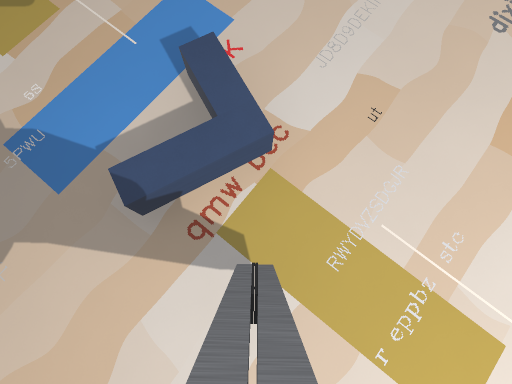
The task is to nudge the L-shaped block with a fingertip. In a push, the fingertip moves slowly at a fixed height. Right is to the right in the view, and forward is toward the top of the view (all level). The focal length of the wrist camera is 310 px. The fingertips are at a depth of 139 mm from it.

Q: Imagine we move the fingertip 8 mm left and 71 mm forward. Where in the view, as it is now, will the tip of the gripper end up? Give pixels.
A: (238, 130)

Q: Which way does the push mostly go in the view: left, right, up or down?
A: up

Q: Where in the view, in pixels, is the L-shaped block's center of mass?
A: (205, 130)

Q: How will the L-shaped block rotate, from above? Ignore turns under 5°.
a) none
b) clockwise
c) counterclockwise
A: c
